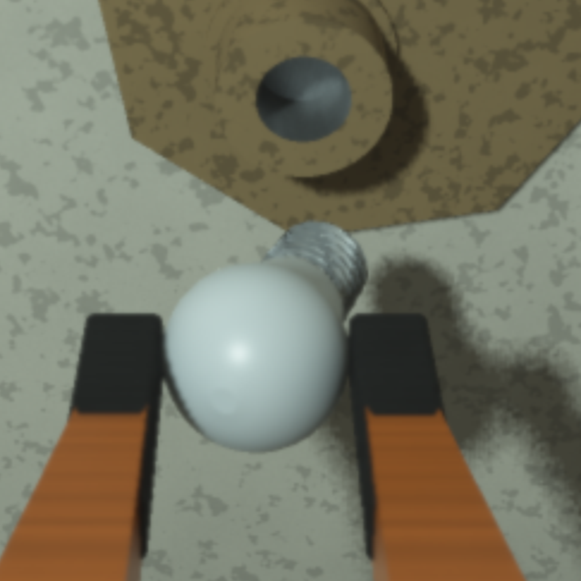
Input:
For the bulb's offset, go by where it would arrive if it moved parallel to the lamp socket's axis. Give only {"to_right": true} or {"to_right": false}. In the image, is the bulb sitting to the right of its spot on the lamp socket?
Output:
{"to_right": true}
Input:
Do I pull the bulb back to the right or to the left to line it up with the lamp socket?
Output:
left
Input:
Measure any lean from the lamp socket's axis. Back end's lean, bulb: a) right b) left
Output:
b
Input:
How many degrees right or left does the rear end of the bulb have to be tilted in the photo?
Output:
18° right.
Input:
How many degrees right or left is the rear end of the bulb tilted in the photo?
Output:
18° left.
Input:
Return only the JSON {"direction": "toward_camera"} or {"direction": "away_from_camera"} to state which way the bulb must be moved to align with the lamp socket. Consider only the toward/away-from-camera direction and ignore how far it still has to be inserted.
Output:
{"direction": "toward_camera"}
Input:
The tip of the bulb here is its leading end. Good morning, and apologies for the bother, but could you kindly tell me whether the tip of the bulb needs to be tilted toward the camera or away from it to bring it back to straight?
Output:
Toward
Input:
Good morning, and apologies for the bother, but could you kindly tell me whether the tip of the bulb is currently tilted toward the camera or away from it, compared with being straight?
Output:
Away
